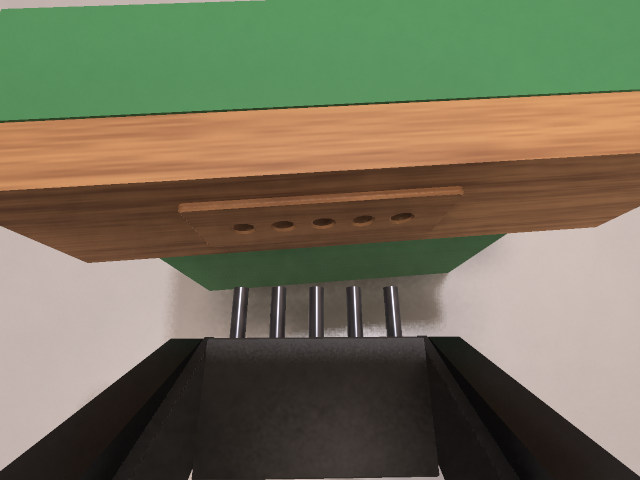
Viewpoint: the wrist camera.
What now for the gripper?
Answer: Swing the held pin connector's rear end 4 degrees to the right, pivoting on its leading end. Shift the held pin connector 2.5 mm to the right and 8.8 mm nearer to the camera. Then guide it straight in.

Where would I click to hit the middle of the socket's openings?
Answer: [323, 223]

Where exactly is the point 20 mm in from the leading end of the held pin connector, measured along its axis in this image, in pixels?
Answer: [316, 391]

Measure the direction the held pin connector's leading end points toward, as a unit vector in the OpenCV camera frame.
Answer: [-0.01, -0.94, 0.35]

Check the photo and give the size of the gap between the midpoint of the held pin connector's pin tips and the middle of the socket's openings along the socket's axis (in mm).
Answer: 11.0

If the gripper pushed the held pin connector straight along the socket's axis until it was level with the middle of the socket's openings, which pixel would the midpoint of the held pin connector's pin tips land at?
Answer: [312, 240]

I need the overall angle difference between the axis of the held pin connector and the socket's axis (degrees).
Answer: 4
